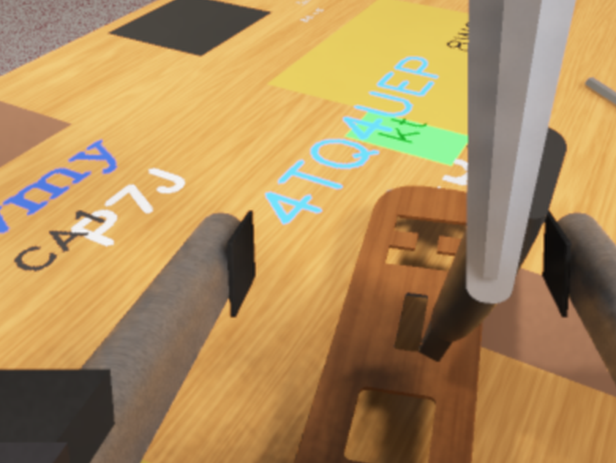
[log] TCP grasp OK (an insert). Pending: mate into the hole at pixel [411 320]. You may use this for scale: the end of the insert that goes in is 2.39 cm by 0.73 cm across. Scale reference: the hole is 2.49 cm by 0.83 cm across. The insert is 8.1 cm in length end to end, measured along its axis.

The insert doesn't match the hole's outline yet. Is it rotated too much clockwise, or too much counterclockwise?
It's rotated too much clockwise.
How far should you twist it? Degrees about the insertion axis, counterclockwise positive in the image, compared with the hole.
+11.0
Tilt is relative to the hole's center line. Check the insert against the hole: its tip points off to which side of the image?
Left
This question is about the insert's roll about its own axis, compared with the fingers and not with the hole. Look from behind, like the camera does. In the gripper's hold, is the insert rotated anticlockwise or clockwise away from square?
It's rotated clockwise by 9.2 degrees.
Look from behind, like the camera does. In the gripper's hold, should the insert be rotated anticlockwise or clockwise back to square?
It should be rotated anticlockwise by 9.2 degrees.
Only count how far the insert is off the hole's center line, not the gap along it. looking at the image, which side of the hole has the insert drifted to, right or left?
right
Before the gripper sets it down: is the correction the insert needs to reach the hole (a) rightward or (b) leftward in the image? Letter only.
b
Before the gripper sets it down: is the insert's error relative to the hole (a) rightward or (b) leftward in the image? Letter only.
a
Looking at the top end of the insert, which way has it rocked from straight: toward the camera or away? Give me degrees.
Toward the camera, 14.4°
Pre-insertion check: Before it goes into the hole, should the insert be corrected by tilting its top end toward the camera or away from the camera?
Its top end should be tilted 14.4° away from the camera.
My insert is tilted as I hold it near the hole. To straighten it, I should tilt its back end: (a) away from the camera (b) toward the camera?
a
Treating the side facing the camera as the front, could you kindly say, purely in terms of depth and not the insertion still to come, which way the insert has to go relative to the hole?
Toward the back
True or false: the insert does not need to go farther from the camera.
False
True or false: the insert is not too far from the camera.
True
